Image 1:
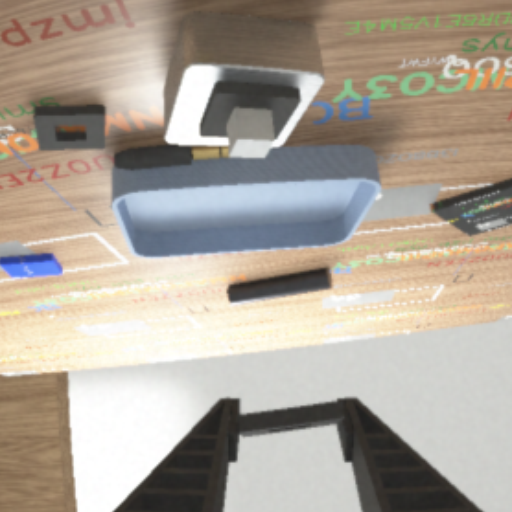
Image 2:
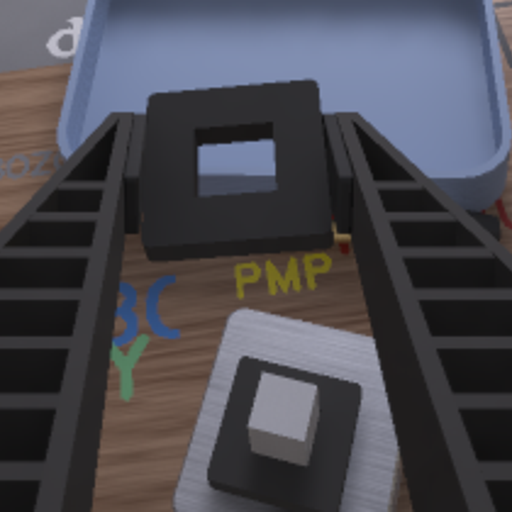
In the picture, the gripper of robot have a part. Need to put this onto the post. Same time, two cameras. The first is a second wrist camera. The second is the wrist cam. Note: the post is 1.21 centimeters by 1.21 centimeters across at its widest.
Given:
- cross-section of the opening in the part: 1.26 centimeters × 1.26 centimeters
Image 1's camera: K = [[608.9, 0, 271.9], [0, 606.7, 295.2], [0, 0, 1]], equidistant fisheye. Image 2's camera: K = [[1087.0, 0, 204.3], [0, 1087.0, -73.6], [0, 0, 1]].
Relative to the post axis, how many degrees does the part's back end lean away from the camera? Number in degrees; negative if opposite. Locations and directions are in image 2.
-2.1
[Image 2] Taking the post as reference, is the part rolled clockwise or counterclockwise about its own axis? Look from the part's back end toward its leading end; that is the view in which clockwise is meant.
counterclockwise
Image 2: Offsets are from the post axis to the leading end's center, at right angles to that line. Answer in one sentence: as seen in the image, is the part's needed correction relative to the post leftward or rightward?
Its needed correction is rightward.
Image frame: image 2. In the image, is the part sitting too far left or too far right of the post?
Left
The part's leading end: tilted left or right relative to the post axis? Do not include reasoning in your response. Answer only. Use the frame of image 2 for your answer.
right
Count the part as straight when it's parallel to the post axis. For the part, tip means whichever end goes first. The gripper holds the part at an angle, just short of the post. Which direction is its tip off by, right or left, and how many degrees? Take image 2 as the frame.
Right, 2.3 degrees
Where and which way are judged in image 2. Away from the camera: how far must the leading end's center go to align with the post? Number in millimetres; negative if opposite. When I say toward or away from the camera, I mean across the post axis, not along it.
+2
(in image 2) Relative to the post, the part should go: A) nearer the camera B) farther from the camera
B
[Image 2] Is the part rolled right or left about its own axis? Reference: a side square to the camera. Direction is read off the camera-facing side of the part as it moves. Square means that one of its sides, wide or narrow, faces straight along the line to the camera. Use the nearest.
left
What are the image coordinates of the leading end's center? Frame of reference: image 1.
(288,412)
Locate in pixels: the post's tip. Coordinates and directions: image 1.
(251,149)
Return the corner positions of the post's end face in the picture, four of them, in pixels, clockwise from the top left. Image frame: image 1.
(237,139), (274,141), (264,158), (229,156)
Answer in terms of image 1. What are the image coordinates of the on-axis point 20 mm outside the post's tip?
(257,205)
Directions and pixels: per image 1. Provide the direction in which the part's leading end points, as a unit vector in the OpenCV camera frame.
[-0.14, -0.95, 0.27]
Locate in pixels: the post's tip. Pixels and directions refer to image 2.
(282,405)
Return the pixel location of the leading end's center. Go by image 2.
(237,175)
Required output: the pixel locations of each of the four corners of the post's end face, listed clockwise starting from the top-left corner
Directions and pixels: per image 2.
(262,372), (317,385), (304,441), (247,426)
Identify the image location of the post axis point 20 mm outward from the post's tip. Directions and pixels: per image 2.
(277,359)
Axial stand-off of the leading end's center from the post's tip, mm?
84 mm
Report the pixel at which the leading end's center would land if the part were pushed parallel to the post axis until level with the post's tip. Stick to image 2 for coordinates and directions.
(270,416)
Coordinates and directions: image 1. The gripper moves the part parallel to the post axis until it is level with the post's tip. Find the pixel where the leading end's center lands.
(259,145)
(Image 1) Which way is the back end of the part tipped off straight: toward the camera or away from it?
The back end is tipped toward the camera.
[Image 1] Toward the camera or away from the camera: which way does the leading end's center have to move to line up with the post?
away
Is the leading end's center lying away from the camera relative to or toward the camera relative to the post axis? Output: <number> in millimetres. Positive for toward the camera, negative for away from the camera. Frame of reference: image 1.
+2
